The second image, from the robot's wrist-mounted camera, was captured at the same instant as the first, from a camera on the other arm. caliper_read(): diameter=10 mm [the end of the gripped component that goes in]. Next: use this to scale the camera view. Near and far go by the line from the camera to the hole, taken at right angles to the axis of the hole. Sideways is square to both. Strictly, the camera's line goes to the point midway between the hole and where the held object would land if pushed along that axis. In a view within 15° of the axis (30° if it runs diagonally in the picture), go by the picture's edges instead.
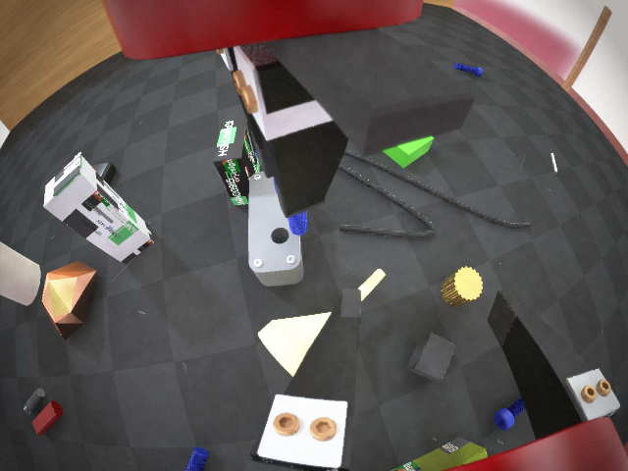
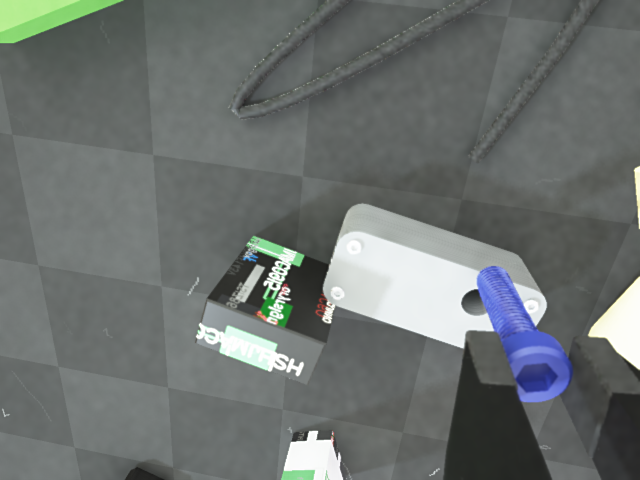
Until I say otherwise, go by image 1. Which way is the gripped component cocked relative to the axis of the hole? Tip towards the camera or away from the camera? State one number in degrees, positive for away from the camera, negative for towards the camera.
1
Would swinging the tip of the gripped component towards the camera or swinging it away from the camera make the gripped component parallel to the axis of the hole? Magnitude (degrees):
Towards, 1 deg
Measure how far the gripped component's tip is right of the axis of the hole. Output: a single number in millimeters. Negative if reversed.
11.4
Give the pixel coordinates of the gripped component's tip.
(298, 228)
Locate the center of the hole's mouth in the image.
(279, 235)
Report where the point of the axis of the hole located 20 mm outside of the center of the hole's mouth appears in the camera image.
(274, 217)
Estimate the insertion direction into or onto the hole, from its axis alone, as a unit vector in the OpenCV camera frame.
[0.00, 0.41, 0.91]
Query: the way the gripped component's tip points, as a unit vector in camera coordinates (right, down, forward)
[0.00, 0.41, 0.91]
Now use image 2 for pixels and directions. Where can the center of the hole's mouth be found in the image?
(477, 302)
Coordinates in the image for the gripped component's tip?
(492, 279)
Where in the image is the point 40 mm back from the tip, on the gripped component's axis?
(529, 362)
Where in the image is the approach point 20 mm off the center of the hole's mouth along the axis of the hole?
(489, 338)
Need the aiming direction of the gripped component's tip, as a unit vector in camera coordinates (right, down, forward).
[0.13, -0.41, 0.90]
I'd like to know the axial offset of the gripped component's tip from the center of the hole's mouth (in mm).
4.3 mm
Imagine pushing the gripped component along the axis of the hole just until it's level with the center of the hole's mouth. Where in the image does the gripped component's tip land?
(489, 273)
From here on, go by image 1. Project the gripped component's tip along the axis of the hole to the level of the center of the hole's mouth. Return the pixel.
(299, 231)
